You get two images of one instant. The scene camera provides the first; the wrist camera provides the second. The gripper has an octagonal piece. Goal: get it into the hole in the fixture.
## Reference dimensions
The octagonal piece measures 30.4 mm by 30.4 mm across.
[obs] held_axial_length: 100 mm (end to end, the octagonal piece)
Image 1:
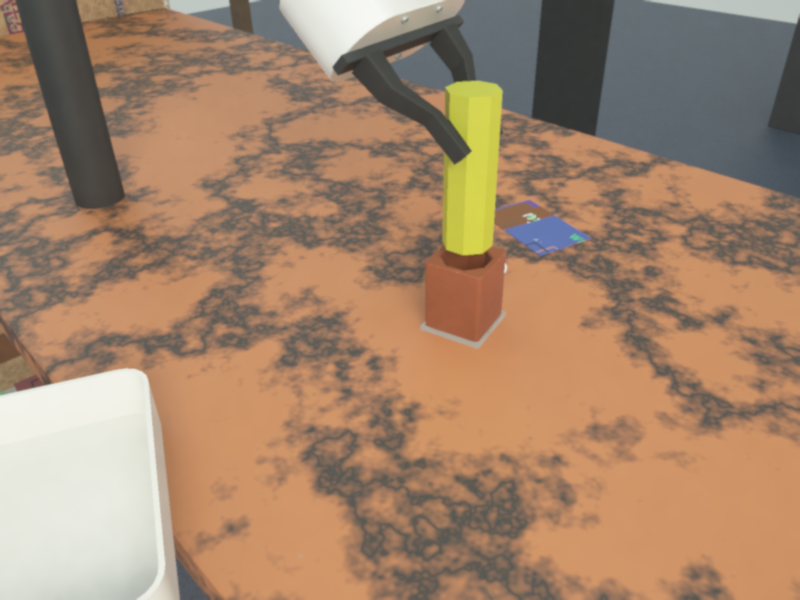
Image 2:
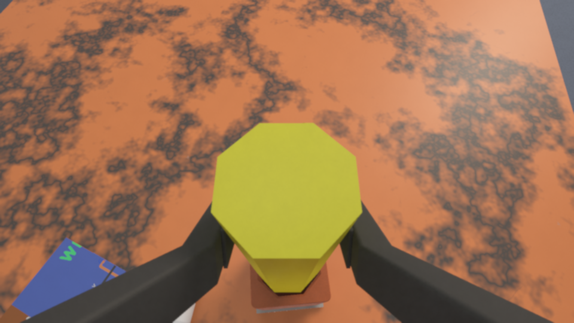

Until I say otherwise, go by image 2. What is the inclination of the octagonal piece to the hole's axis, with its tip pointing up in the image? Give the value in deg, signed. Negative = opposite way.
0.3
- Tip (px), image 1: (467, 243)
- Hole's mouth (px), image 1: (466, 256)
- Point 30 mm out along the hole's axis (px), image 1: (467, 215)
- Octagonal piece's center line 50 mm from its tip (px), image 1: (470, 171)
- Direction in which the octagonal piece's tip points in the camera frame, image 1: [0.02, 0.84, 0.55]
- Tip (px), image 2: (287, 259)
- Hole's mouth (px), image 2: (288, 263)
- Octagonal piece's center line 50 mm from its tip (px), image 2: (287, 237)
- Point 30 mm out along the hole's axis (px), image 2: (289, 252)
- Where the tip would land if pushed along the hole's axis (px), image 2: (287, 262)
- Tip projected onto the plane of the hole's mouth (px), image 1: (466, 256)

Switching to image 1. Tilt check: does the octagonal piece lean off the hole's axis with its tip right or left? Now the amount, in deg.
Left, 0.1 deg
